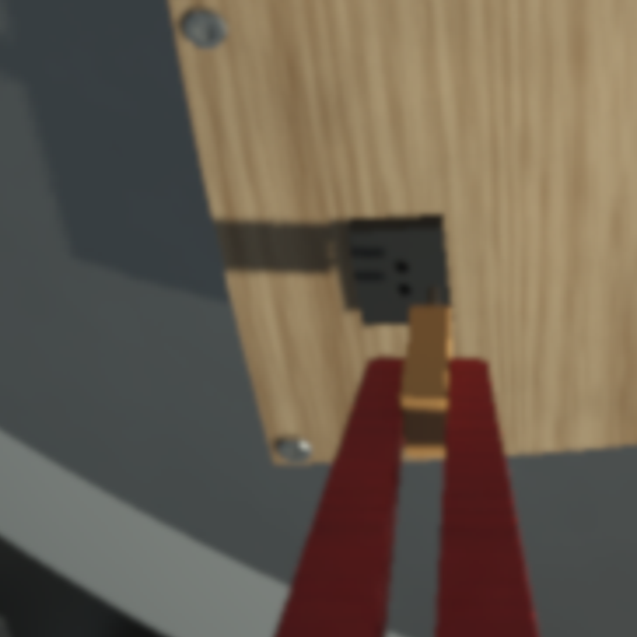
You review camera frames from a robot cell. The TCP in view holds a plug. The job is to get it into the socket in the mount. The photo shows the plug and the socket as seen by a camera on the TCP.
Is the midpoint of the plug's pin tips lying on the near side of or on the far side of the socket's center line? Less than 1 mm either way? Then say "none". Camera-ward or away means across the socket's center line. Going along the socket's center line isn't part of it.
Near side
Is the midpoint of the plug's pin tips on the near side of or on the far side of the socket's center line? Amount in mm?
Near side, 4.2 mm
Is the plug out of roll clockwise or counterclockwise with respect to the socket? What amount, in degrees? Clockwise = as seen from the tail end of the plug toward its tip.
Clockwise, 3°
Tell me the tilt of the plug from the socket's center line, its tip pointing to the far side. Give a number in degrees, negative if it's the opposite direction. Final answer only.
5
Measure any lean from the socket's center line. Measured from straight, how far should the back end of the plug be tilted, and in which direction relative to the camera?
5°, away from the camera
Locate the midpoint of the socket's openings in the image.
[401, 279]
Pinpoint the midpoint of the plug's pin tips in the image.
[434, 303]
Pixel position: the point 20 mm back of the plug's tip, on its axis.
[428, 381]
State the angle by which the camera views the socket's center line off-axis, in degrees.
39°
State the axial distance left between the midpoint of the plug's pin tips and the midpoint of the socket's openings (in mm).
11.1 mm
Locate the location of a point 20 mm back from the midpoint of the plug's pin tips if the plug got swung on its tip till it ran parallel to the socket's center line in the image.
[433, 389]
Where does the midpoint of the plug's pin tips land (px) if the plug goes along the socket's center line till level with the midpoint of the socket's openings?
[434, 261]
